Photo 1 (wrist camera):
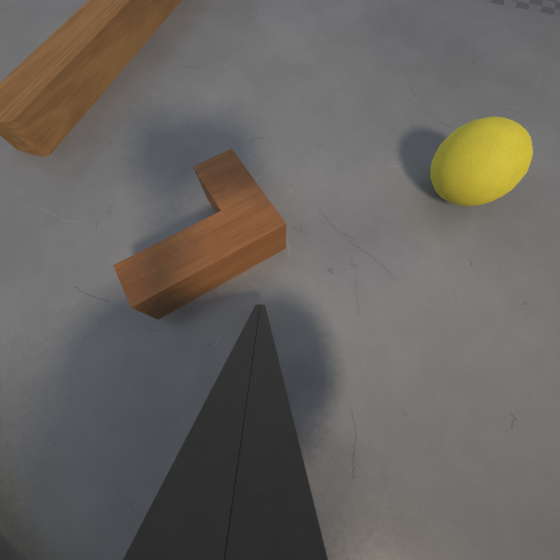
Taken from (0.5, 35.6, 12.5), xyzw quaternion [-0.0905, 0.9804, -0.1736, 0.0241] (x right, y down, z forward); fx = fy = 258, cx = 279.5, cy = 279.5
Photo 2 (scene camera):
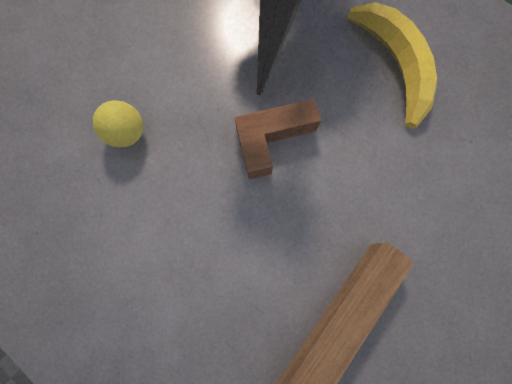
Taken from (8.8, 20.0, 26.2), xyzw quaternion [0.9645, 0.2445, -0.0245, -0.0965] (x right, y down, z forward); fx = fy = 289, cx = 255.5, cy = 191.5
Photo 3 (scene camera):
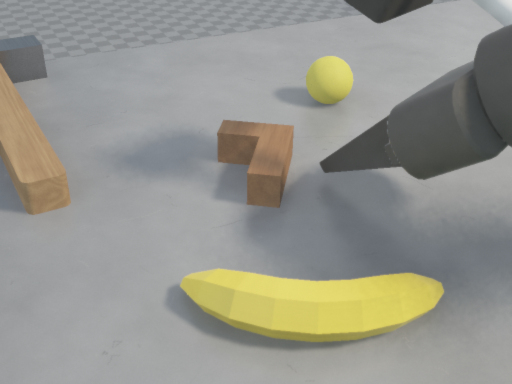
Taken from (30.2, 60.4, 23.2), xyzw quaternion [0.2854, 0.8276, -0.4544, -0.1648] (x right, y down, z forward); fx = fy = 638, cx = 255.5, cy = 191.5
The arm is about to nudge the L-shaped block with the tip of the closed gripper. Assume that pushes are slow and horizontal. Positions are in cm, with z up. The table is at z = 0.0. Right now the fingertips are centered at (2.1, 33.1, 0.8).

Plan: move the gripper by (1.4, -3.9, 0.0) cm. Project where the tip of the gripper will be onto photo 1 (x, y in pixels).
(249, 232)

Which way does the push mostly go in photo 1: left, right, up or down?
up

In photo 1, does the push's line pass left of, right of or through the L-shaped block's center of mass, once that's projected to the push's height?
Right of it

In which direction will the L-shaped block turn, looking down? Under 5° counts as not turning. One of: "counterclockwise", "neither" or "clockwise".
counterclockwise
